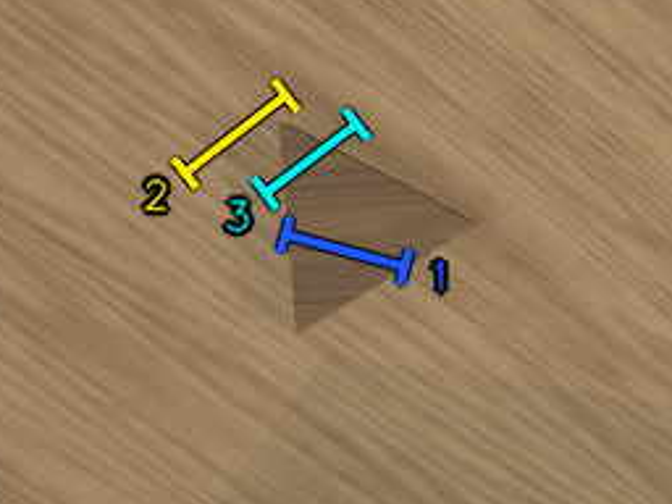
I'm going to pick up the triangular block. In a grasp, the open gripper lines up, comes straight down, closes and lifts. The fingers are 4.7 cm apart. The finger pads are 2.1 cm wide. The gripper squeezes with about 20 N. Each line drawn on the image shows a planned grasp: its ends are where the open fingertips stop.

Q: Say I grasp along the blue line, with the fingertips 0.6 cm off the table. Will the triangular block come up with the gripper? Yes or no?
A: No
